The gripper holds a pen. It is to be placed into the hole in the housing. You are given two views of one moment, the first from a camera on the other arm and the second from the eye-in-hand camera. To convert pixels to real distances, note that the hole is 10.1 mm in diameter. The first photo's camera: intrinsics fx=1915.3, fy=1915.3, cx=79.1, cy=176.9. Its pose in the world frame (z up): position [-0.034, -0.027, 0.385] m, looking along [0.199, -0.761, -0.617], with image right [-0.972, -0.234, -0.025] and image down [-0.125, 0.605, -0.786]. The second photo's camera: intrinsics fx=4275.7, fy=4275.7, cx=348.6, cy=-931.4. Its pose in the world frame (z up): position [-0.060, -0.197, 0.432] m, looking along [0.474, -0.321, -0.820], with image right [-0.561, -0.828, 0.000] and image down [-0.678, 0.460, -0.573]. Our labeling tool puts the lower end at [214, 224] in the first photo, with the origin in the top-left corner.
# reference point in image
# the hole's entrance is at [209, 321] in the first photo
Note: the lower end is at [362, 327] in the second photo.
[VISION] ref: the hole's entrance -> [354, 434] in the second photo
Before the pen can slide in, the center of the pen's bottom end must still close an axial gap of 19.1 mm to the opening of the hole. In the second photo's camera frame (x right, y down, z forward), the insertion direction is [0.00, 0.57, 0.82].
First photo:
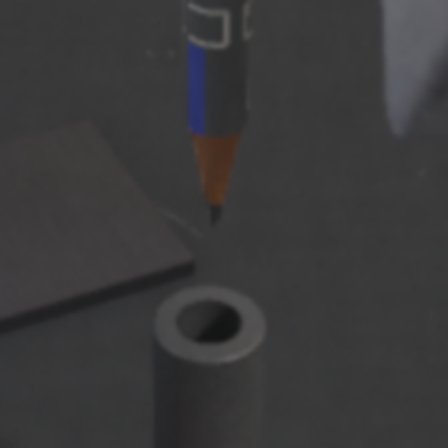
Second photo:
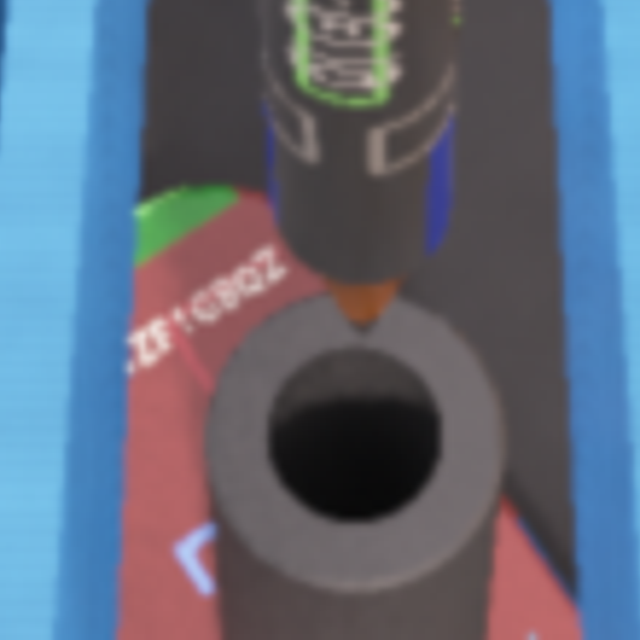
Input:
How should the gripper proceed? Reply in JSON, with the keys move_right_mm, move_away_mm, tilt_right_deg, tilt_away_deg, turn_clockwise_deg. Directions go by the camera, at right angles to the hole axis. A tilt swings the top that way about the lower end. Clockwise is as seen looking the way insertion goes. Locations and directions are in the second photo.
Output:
{"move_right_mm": -0.4, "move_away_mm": 0.2, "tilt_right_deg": 0, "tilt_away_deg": 0, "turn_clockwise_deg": 0}
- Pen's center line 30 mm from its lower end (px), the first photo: [217, 55]
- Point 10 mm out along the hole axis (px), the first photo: [210, 272]
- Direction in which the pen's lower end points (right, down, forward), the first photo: [0.03, 0.78, 0.62]
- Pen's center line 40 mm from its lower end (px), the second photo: [359, 35]
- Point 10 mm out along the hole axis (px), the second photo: [355, 378]
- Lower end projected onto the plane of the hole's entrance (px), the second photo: [362, 438]
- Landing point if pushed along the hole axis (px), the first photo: [212, 321]
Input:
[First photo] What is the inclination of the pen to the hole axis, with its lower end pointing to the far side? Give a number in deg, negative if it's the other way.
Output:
0
